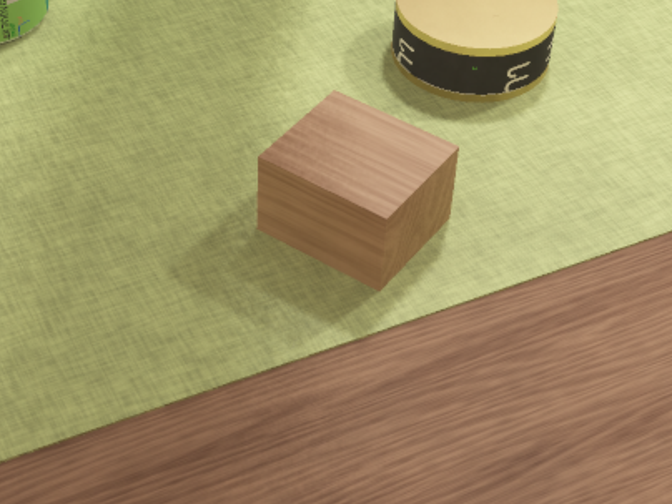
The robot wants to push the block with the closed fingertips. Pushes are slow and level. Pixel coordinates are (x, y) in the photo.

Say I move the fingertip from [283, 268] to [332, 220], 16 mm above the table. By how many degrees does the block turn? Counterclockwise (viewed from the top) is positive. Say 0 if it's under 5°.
0
